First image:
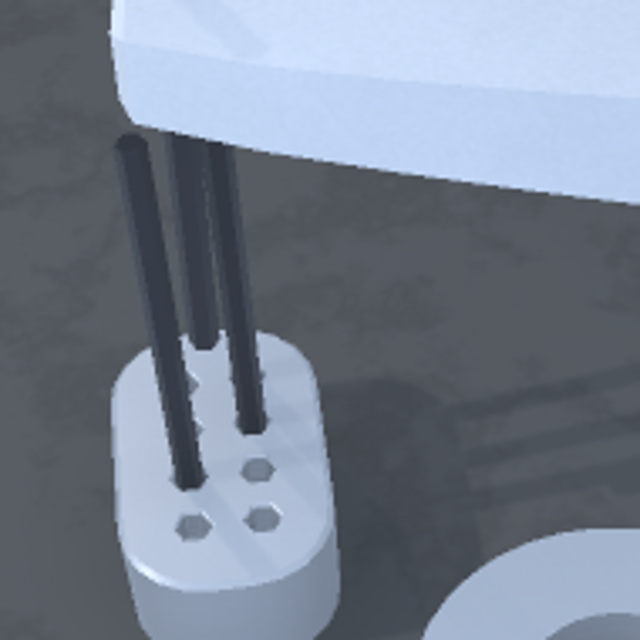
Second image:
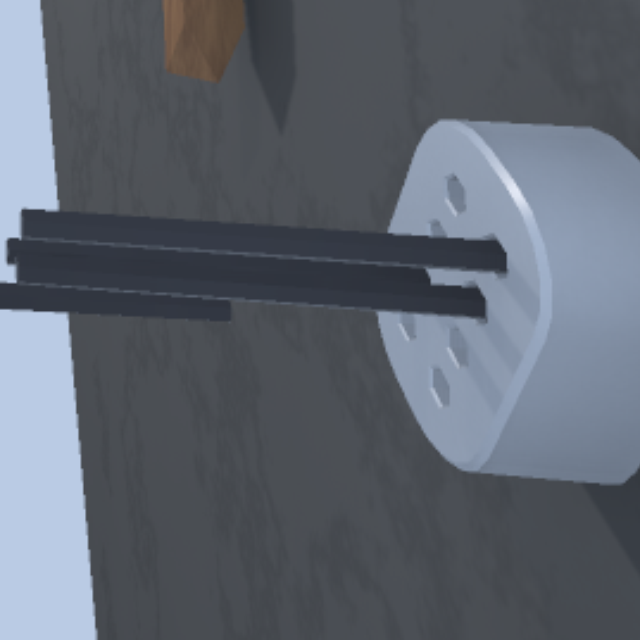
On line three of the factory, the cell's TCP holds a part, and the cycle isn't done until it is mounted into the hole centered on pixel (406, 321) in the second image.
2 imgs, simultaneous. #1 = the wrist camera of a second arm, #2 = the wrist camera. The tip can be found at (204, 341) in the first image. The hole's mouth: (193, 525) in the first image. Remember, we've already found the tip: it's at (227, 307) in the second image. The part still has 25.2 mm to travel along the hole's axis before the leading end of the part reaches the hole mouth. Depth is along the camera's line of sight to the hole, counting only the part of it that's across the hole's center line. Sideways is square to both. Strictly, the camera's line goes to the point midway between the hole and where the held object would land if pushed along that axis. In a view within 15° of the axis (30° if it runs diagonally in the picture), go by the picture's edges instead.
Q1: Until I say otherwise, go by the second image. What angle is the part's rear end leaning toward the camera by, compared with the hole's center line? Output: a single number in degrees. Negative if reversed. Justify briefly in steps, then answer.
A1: Tip at (227, 307)
20 mm back along its center line: (69, 299)
If it were straight, that would be at (68, 295)
The difference has a component of 0.5 px toward the camera
At about 1.24 px/mm, that's 0.5 / 1.24 = 0.4 mm
Its rear end leans asin(0.4 / 20) = 1° that way, so its tip points away from the camera
So: 1

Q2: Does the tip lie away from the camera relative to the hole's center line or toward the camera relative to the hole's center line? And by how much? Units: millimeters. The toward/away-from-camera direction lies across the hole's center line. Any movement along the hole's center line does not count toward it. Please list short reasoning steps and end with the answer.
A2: The second image: tip at (227, 307), hole at (406, 321)
The first image: tip at (204, 341), hole at (193, 525)
Let g be the gap along the axis, d the offset away from the second image's camera, and s the offset downward in the second image
s ≈ 0.0 mm
In the second image it looks 19.7 mm out along the axis: 0.91 g + 0.42 d = 19.7
In the first image it looks 20.2 mm out along the axis: 0.62 g - 0.59 d - 0.51 s = 20.2
Solving: g = 25.2 mm, d = -7.7 mm
So: Toward, 7.7 mm

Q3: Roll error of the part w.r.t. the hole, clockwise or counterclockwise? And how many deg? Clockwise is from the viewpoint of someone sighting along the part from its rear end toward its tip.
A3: Unclear from this view: somewhere between 25° clockwise and 6° counterclockwise. I'd look again from closer, or from another side.

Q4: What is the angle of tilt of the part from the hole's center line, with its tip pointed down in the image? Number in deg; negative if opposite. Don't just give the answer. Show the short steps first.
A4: Tip at (227, 307)
20 mm back along its center line: (69, 299)
If it were straight, that would be at (68, 295)
The difference has a component of 3.7 px down in the image
At about 8.85 px/mm, that's 3.7 / 8.85 = 0.4 mm
Its rear end leans asin(0.4 / 20) = 1° that way, so its tip points up in the image
So: -1
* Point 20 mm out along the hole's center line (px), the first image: (173, 417)
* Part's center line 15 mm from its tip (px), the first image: (193, 242)
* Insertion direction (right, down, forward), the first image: [0.05, 0.59, 0.80]
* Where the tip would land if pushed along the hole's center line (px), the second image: (435, 323)
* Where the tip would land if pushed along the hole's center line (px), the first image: (226, 483)
